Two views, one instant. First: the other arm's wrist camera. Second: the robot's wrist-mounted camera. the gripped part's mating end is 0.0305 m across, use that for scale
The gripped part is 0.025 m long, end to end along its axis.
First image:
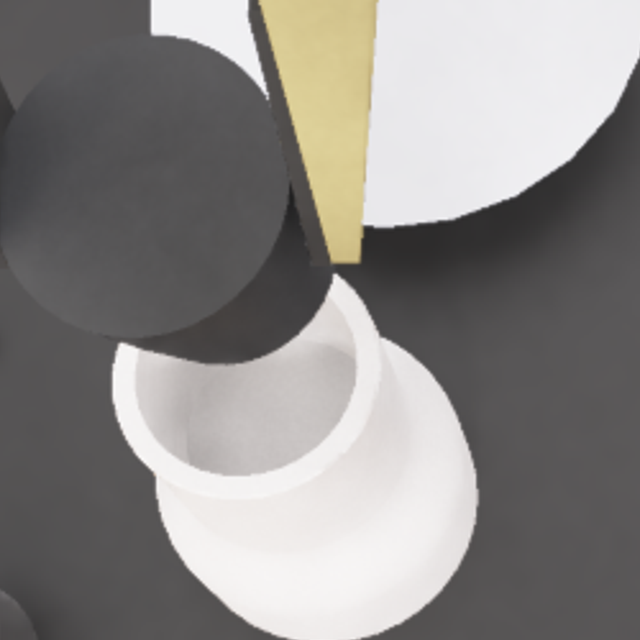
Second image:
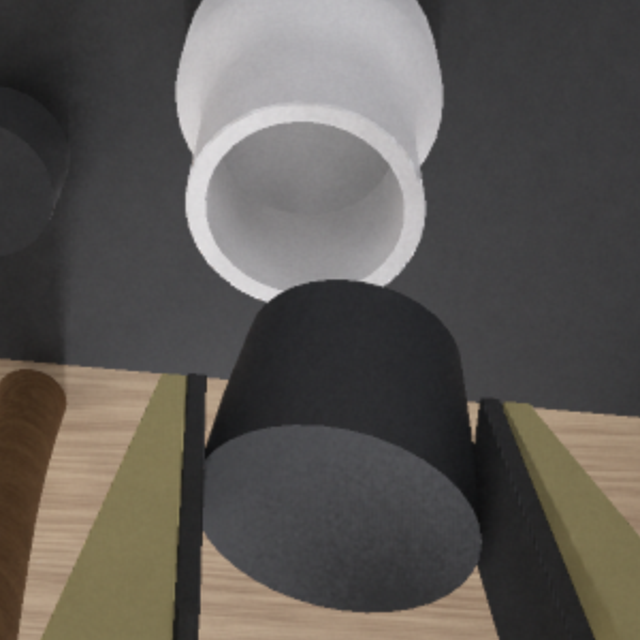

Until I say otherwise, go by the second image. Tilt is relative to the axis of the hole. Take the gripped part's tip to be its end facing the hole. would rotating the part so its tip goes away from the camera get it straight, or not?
yes
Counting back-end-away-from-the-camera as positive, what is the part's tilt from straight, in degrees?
10 degrees
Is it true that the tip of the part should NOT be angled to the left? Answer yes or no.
no
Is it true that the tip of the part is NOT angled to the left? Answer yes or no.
yes
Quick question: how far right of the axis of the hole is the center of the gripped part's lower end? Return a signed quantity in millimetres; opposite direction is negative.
7
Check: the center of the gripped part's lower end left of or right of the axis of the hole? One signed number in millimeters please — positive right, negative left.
7
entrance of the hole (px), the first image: (245, 370)
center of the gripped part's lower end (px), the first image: (226, 251)
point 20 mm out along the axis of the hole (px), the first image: (205, 309)
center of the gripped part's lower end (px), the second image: (352, 358)
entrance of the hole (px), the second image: (303, 210)
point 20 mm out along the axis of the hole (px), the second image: (301, 282)
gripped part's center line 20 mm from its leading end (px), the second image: (336, 487)
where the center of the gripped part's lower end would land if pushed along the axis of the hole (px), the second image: (347, 215)
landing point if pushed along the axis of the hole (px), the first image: (295, 369)
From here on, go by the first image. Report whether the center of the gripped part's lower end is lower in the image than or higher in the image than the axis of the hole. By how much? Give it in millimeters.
0 mm
